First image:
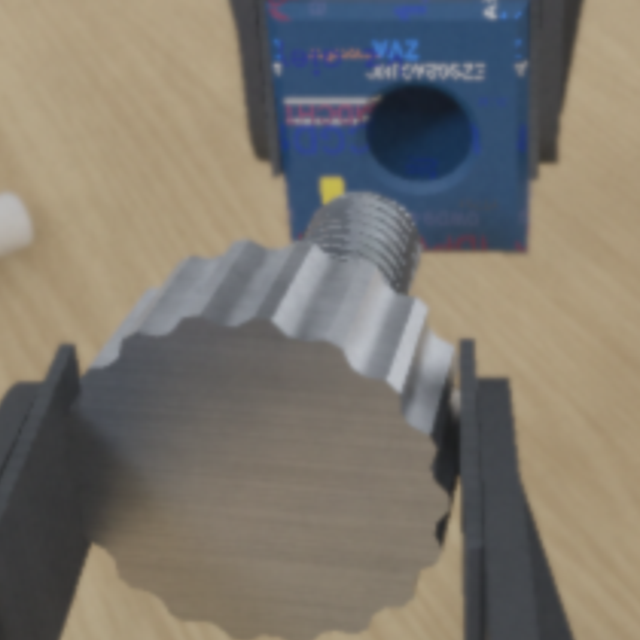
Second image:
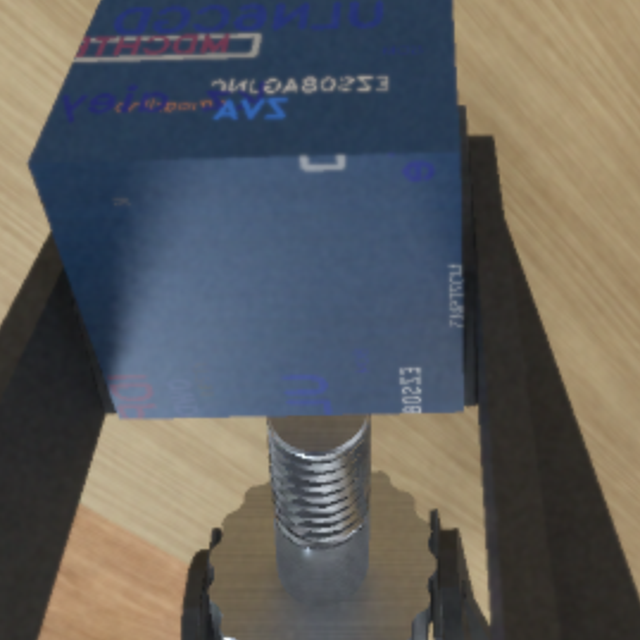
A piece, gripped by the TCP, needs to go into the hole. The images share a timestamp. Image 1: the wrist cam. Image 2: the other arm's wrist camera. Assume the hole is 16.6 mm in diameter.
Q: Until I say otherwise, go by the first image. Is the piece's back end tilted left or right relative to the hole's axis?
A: left
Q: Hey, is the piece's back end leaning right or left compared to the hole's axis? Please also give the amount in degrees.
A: 5° left
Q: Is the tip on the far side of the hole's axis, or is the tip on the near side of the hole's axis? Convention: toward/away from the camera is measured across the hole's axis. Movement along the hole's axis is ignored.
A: far side
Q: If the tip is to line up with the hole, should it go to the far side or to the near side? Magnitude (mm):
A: 1.7 mm to the near side
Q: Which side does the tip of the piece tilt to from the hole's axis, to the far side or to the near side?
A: far side
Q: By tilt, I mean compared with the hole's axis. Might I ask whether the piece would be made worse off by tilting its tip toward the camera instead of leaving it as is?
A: No
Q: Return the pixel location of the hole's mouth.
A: x=417, y=138
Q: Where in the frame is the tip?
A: x=365, y=243
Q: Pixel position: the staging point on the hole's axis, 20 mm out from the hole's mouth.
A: x=403, y=201
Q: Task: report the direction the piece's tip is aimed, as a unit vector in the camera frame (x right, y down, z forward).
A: [0.16, -0.43, 0.89]
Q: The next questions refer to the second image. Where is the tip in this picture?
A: x=318, y=408
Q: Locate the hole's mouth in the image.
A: x=328, y=276
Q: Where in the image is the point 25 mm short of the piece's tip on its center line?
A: x=321, y=510
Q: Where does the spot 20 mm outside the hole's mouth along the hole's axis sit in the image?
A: x=340, y=369
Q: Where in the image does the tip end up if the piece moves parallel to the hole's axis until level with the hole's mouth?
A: x=297, y=273
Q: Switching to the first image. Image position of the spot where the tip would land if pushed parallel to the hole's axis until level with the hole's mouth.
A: x=391, y=142
